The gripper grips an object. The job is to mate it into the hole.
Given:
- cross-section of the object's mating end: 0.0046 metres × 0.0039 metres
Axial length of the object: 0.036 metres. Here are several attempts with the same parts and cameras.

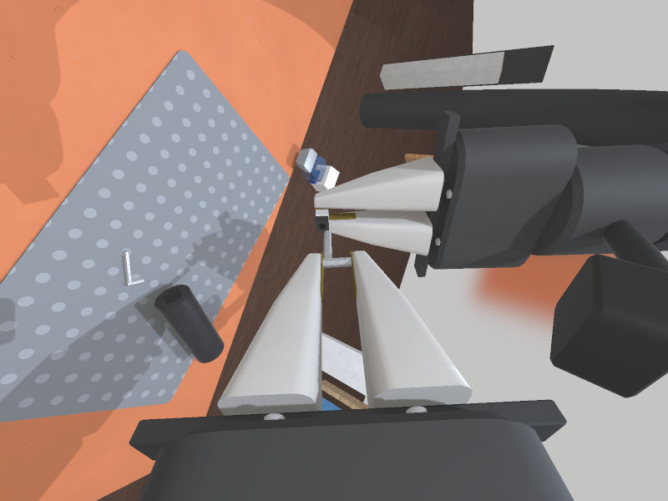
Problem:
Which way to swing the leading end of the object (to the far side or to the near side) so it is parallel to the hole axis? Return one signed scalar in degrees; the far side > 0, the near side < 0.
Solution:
-7
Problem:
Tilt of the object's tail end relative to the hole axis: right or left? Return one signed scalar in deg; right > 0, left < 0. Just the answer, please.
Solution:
-1
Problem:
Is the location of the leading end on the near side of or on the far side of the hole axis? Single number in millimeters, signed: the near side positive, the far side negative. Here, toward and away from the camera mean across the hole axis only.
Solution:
-1.3
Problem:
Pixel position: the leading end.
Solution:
(327, 233)

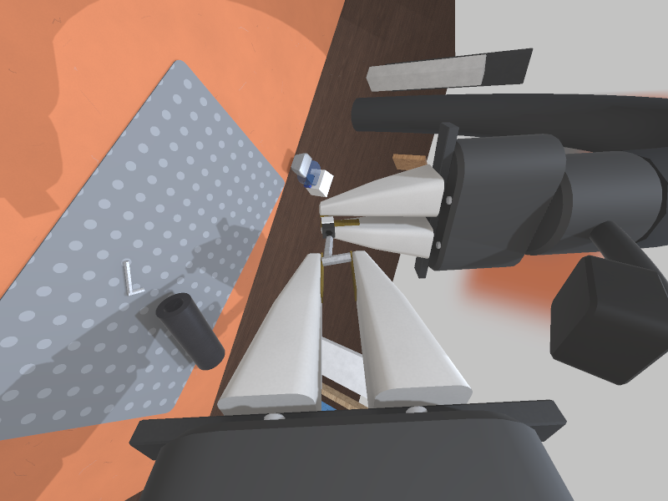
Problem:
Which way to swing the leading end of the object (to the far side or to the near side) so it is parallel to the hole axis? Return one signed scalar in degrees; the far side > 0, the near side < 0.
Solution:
-16
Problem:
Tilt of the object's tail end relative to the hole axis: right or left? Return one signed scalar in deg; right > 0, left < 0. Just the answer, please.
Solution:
-4
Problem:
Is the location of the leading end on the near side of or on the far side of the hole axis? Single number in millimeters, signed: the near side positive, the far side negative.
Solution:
1.4
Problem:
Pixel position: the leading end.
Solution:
(329, 238)

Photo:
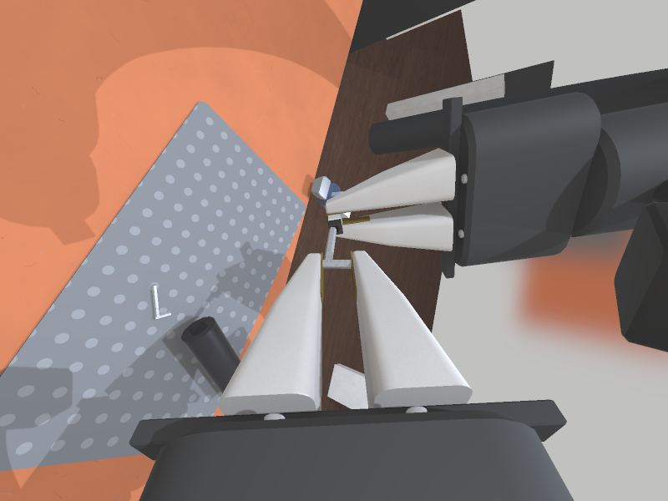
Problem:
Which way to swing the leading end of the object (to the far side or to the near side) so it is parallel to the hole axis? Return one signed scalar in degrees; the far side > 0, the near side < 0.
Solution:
6
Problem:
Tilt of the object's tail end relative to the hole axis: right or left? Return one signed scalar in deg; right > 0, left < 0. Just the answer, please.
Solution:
-4
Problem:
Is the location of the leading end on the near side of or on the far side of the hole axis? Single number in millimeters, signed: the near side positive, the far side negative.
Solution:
0.3
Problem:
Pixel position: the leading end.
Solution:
(332, 229)

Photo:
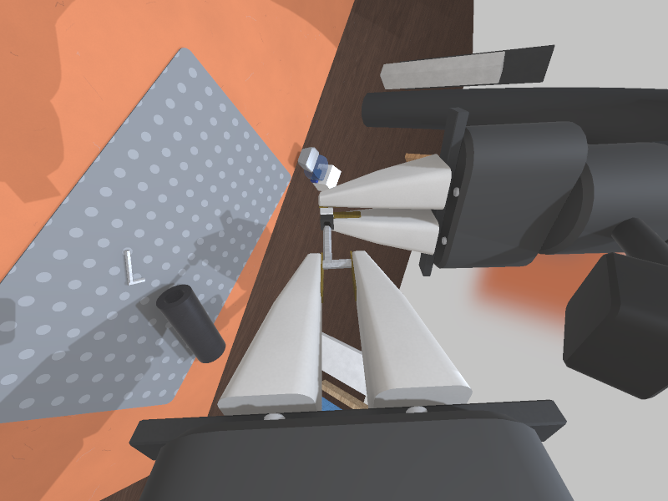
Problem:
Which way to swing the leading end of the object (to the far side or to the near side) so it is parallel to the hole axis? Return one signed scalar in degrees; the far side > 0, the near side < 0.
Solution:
0
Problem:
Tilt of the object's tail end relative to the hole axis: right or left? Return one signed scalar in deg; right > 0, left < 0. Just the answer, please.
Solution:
0
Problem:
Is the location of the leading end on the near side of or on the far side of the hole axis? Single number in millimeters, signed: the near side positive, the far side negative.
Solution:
0.0
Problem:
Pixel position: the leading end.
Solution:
(327, 228)

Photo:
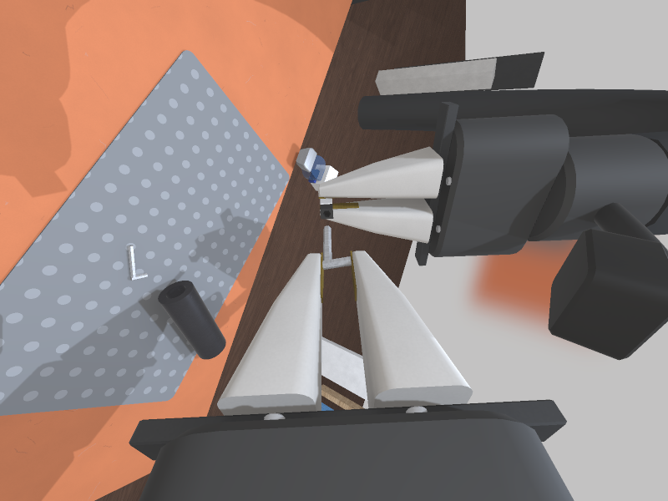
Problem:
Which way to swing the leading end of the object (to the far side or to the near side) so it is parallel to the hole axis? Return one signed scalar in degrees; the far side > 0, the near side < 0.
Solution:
1
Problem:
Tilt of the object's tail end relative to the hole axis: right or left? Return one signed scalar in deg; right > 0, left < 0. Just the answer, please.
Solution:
-1
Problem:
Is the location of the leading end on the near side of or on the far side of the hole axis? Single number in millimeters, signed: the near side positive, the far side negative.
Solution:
-1.8
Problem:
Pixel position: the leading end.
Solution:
(327, 228)

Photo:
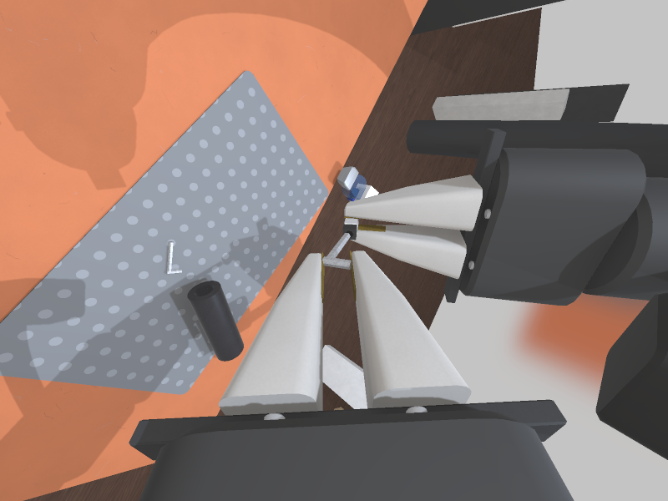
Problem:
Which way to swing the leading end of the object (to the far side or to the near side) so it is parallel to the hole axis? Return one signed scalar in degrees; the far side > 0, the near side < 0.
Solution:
-3
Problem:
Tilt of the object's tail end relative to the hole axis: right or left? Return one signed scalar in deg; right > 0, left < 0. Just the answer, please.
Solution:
-11
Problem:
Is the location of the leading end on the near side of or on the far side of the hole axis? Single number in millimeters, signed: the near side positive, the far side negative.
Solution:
0.5
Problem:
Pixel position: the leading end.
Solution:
(347, 235)

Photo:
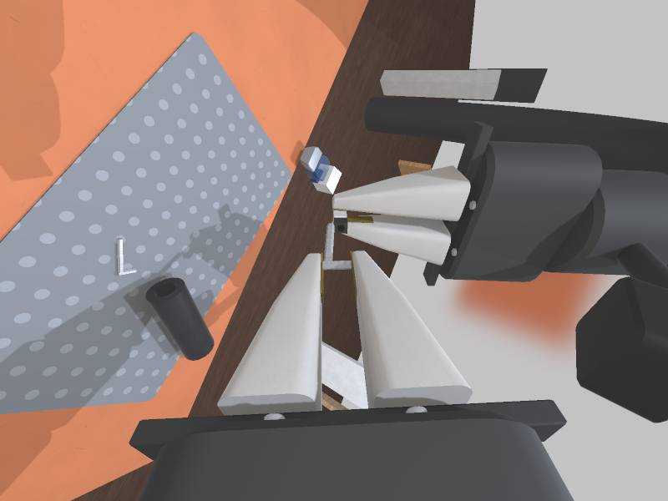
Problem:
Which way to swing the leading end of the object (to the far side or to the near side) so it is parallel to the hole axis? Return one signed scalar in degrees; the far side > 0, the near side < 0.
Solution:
4
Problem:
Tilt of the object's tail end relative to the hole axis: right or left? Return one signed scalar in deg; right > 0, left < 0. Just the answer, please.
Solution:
-4
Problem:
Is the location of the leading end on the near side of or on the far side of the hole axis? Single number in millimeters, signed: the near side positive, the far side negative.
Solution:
2.5
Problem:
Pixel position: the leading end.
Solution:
(330, 225)

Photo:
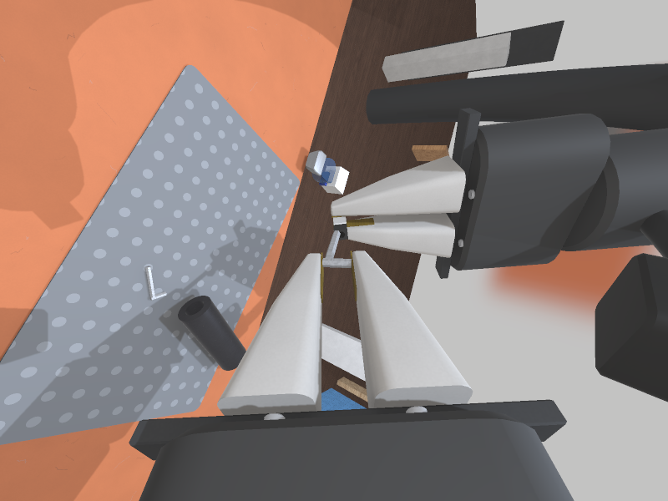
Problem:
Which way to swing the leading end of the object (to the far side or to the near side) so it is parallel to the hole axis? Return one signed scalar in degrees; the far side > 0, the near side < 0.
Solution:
-9
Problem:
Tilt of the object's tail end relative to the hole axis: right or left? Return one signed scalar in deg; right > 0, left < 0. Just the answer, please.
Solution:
-9
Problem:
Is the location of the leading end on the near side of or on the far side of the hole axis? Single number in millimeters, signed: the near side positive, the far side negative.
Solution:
1.8
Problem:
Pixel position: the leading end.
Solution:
(336, 233)
